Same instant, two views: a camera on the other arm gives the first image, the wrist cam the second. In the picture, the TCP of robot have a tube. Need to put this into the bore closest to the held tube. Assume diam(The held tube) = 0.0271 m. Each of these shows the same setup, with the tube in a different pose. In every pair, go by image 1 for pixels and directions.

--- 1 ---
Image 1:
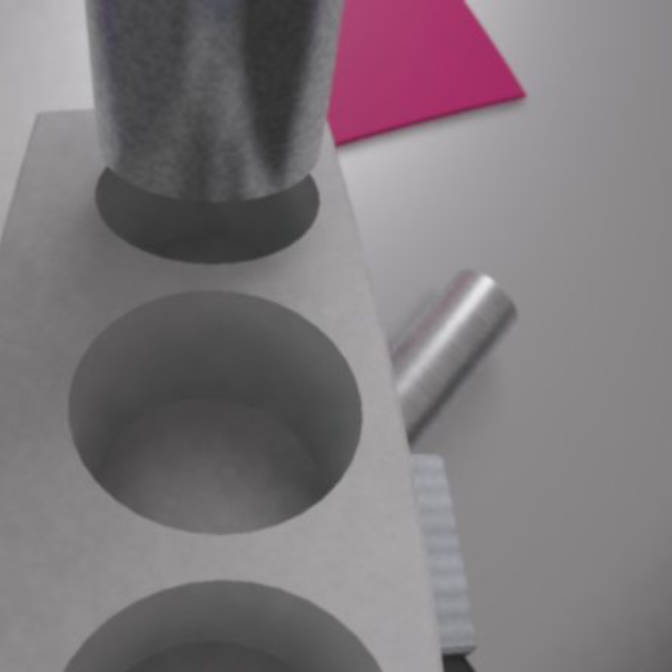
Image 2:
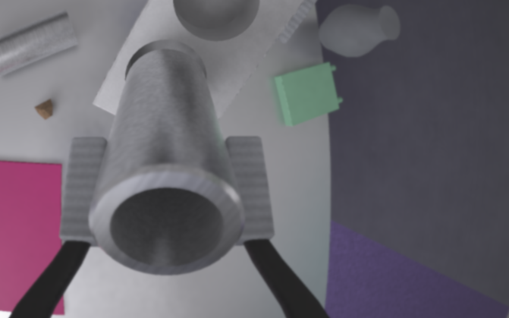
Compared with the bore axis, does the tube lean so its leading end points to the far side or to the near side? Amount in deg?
0.0°
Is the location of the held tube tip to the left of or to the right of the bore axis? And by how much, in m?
0.0000 m
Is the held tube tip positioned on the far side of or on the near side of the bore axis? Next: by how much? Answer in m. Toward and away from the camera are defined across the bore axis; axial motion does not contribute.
0.0000 m

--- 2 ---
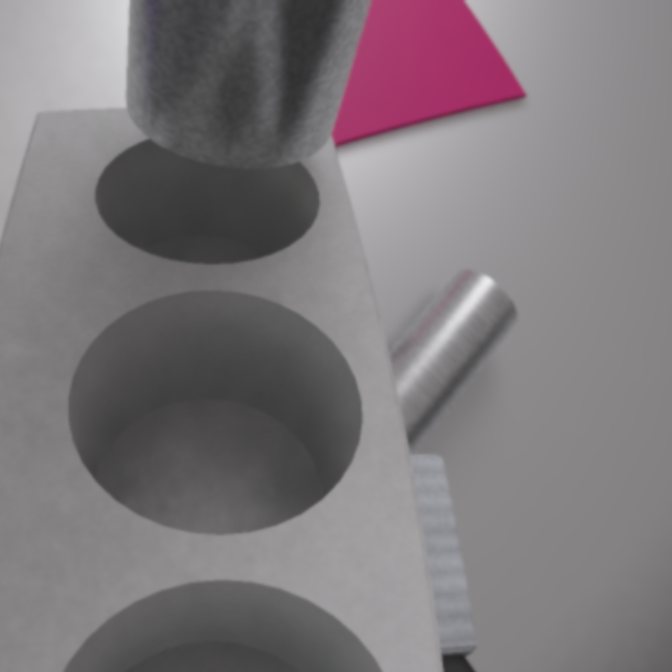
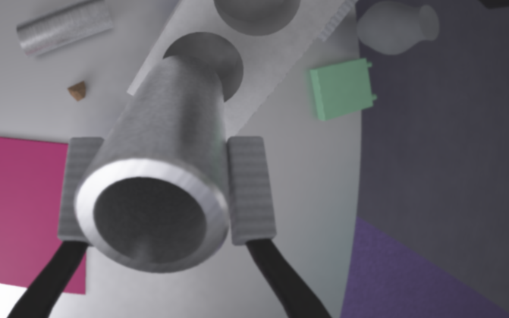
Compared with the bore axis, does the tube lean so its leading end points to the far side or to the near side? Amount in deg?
far side, 4.3°
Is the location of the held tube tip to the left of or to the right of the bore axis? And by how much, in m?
right, 0.0025 m
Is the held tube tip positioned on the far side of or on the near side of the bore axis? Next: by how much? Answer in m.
far side, 0.0076 m
